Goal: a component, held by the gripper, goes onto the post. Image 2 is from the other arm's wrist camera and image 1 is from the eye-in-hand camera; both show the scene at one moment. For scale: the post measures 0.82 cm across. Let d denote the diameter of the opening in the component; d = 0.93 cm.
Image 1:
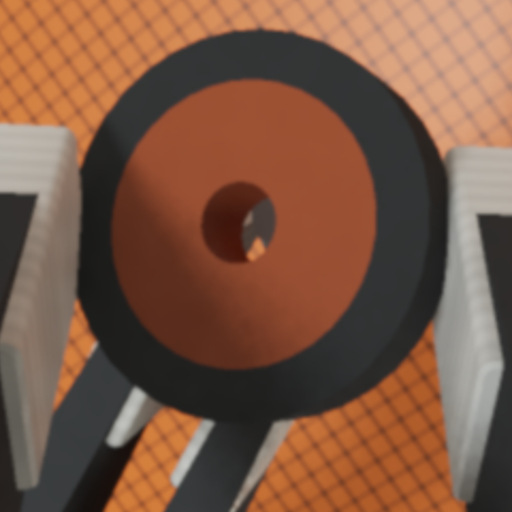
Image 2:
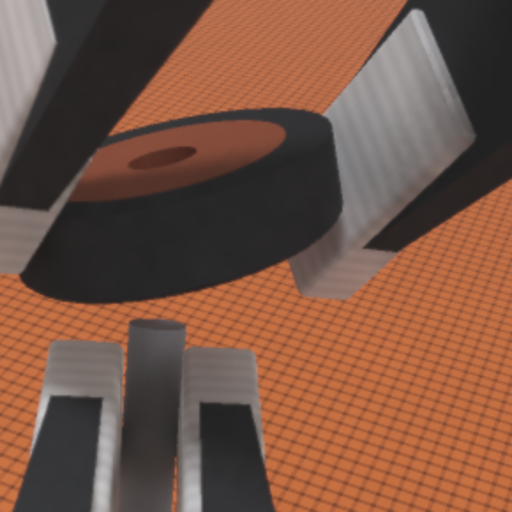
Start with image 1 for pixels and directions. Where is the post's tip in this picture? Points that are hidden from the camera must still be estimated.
[282, 215]

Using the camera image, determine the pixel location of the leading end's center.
[277, 234]

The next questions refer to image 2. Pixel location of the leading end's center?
[180, 237]

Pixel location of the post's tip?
[157, 324]

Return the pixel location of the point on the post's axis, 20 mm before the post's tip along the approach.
[168, 179]

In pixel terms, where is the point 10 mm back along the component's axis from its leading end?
[163, 164]

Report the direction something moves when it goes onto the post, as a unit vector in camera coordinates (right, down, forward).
[-0.09, 0.95, 0.31]

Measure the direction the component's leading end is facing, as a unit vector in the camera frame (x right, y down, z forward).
[0.20, 0.85, 0.49]

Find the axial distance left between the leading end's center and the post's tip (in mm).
12.8 mm

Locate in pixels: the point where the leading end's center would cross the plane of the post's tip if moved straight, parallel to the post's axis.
[173, 330]

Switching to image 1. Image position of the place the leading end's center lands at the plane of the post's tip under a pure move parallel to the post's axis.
[282, 247]

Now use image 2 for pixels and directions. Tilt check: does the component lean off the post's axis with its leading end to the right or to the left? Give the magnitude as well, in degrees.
right, 17°

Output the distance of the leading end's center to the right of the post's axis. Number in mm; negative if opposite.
2.3

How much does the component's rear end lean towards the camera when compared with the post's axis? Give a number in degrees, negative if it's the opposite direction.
12

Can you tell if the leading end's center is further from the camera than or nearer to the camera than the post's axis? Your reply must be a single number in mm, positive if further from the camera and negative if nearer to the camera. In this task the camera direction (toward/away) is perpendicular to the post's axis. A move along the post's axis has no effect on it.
-3.6
